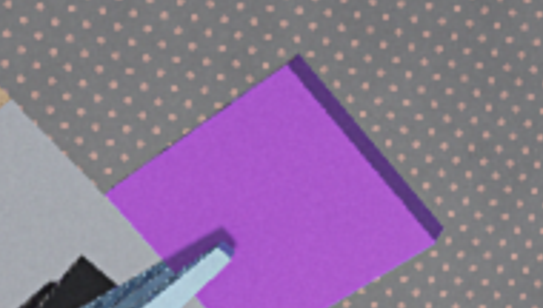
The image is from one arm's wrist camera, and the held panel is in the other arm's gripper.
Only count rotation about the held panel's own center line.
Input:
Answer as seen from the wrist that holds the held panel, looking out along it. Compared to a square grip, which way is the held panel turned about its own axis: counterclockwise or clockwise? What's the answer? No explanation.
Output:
counterclockwise

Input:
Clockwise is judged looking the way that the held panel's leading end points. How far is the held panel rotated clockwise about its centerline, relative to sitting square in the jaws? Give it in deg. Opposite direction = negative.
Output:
-5
